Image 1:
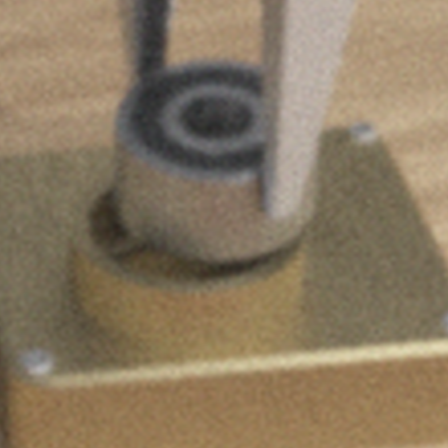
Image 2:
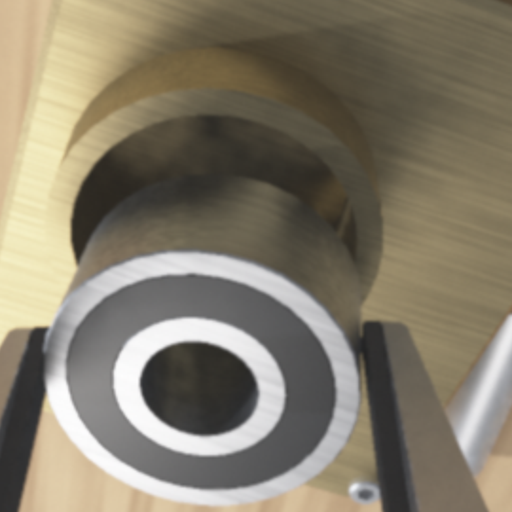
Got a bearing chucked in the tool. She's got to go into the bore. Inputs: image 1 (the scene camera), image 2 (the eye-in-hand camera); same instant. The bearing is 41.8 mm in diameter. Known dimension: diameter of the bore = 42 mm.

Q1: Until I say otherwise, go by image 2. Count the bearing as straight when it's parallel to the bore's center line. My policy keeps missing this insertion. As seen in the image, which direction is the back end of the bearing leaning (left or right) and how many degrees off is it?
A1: Left, 4 degrees
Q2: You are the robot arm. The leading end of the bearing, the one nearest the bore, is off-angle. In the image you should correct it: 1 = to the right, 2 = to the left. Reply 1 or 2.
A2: 2
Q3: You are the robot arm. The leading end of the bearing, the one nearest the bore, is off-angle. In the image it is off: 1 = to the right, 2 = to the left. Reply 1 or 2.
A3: 1
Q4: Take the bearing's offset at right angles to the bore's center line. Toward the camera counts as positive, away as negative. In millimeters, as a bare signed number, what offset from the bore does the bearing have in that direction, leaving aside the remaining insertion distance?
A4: -7
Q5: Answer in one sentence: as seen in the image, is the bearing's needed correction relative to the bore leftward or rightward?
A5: Its needed correction is leftward.
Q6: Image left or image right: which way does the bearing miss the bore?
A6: Image right
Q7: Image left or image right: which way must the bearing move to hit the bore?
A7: Image left
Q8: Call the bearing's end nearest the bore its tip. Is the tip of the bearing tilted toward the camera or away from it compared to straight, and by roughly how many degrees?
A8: Away from the camera, 4°
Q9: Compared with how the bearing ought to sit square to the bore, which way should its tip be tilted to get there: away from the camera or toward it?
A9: Toward it
